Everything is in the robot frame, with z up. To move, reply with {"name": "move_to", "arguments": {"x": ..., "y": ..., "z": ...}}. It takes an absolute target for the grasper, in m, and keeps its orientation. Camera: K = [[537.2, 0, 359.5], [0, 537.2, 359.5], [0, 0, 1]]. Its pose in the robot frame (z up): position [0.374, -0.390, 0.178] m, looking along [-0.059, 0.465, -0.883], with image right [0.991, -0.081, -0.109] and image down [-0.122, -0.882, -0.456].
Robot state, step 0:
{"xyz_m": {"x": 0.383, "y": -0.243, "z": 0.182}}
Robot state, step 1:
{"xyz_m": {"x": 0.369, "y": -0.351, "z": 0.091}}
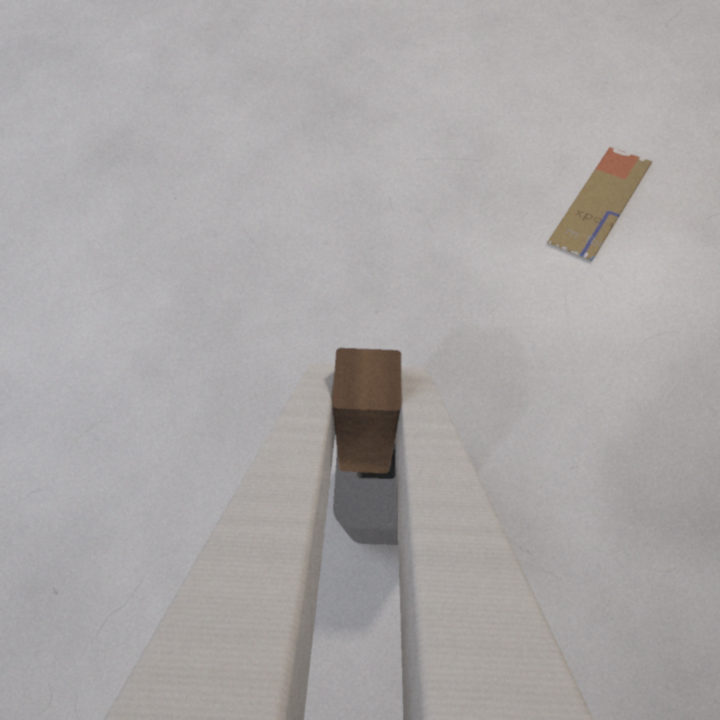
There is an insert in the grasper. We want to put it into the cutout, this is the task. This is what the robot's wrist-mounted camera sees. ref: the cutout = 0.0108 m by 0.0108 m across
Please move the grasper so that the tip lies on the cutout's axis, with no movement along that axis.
{"name": "move_to", "arguments": {"x": 0.369, "y": -0.341, "z": 0.091}}

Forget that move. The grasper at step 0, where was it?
{"x": 0.383, "y": -0.243, "z": 0.182}
